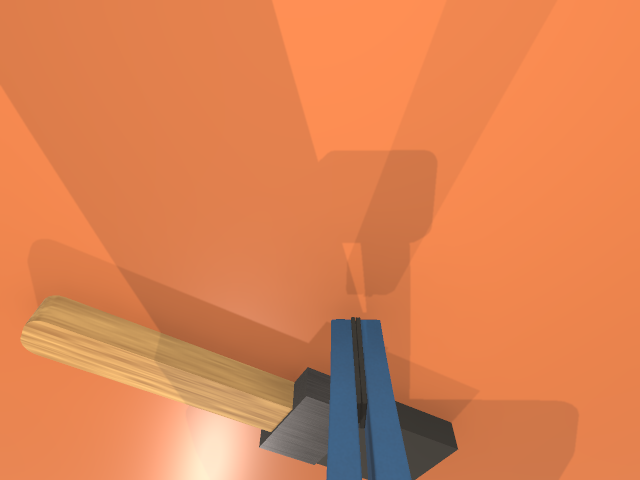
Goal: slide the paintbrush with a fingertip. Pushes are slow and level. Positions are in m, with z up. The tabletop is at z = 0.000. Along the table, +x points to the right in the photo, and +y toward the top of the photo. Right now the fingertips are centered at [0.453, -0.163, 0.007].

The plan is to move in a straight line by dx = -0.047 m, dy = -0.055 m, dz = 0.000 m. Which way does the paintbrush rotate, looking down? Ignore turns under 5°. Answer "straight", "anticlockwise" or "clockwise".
anticlockwise
